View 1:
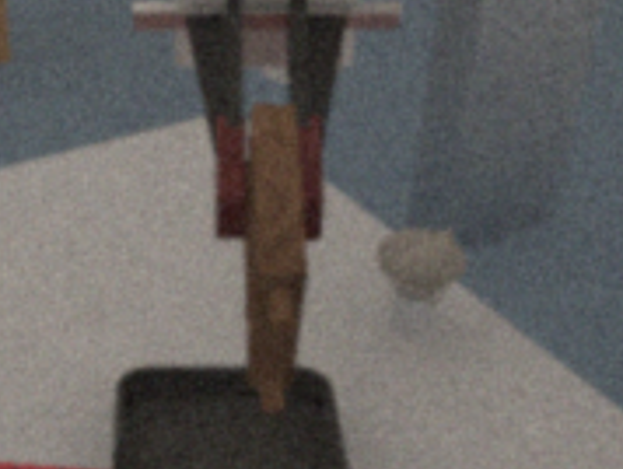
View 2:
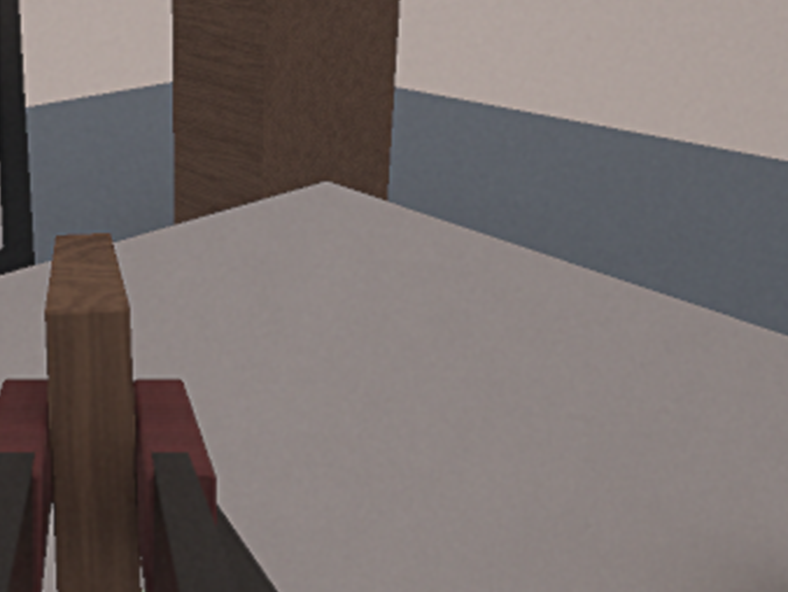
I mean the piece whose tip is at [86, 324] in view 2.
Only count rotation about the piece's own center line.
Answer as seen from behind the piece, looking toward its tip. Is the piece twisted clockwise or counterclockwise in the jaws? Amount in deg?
counterclockwise, 2°
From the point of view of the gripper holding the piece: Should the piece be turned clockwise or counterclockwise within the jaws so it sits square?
clockwise
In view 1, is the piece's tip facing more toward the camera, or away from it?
toward
